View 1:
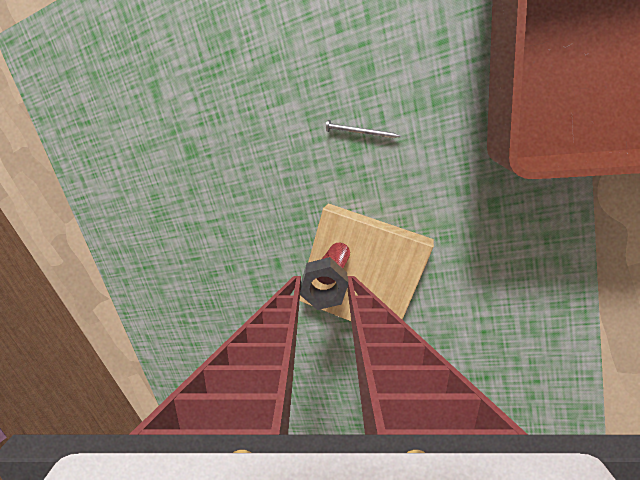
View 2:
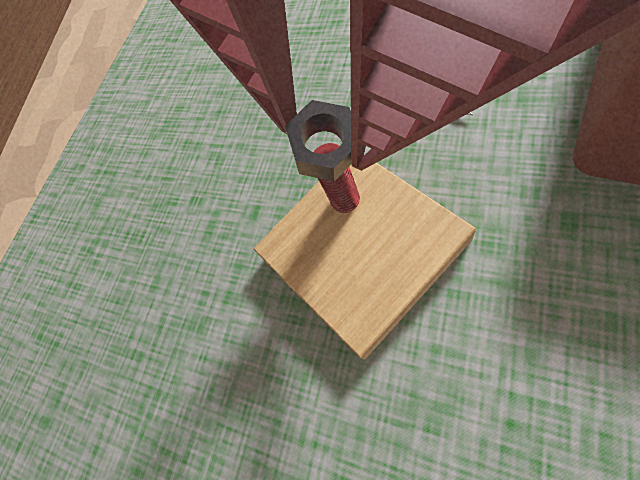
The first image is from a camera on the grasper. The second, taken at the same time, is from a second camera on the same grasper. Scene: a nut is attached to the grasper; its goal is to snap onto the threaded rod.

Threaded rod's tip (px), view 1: (325,273)
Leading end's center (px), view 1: (323,277)
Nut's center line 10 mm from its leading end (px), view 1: (323,288)
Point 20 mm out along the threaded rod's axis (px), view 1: (313,293)
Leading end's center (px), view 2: (324,149)
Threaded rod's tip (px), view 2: (327,157)
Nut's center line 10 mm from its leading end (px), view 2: (322,133)
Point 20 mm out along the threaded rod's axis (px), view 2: (308,114)
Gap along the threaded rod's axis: 4.2 mm
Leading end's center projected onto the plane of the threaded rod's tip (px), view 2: (327,157)
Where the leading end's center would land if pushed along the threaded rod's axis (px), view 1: (326,274)

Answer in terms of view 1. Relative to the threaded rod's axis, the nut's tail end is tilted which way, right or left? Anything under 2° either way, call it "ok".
Right

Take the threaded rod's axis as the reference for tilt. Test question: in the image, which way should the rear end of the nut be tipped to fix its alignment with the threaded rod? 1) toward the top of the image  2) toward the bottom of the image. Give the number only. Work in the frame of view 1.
1

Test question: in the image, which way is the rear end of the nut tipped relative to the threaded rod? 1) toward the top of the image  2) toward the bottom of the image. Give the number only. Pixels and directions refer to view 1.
2

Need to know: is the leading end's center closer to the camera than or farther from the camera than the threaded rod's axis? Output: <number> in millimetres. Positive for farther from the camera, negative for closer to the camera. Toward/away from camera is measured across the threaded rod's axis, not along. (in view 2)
-0.2
